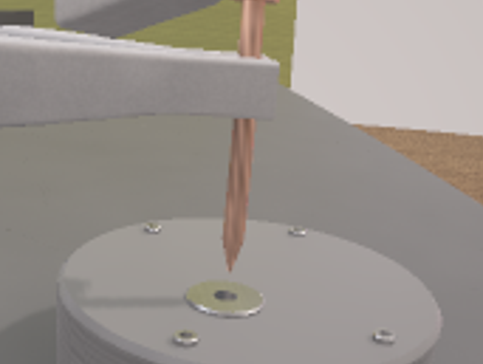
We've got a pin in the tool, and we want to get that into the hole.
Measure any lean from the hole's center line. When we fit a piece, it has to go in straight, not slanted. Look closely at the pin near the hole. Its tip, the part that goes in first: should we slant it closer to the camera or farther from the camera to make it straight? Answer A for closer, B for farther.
B

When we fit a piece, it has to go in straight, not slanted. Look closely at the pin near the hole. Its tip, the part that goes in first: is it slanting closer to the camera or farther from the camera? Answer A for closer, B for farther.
A

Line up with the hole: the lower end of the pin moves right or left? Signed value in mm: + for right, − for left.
-0.3
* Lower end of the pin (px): (229, 271)
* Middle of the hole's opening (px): (225, 295)
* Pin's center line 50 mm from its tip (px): (252, 23)
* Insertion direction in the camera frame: [-0.04, 0.94, 0.35]
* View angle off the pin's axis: 74.4 degrees
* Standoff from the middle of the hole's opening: 5.4 mm
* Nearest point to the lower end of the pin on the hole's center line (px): (228, 271)
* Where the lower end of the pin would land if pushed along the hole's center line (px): (227, 295)
